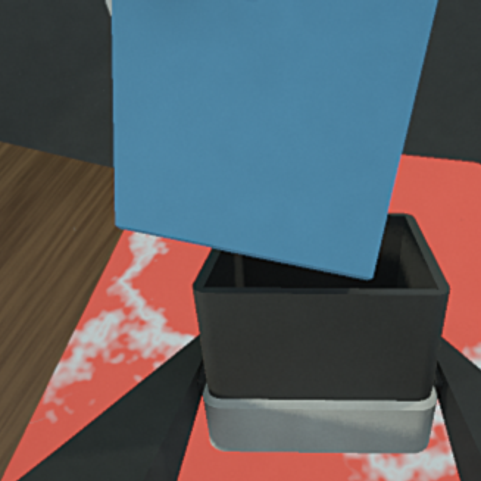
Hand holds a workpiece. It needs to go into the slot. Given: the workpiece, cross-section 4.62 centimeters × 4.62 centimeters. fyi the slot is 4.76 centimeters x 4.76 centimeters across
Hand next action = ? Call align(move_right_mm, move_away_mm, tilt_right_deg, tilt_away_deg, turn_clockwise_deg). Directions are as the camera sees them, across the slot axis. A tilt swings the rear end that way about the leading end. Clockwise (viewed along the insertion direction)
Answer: align(11.8, 8.7, -10, -7, -7)

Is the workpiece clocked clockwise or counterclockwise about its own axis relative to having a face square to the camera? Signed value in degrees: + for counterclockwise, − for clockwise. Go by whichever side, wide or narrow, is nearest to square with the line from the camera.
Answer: -10.7

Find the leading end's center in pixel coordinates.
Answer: [270, 230]

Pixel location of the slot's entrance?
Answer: [321, 245]

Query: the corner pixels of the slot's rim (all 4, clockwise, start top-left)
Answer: [238, 213], [404, 215], [438, 289], [203, 287]

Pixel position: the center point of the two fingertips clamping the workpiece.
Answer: [285, 32]

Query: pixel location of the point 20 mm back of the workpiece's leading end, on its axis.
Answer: [282, 131]

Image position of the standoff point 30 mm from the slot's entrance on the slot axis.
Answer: [322, 107]

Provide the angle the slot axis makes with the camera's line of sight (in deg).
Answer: 69.0

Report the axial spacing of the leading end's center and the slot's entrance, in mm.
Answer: 7

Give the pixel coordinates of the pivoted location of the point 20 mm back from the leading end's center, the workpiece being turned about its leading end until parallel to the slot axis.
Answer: [264, 131]

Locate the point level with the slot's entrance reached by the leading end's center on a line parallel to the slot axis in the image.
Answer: [271, 259]
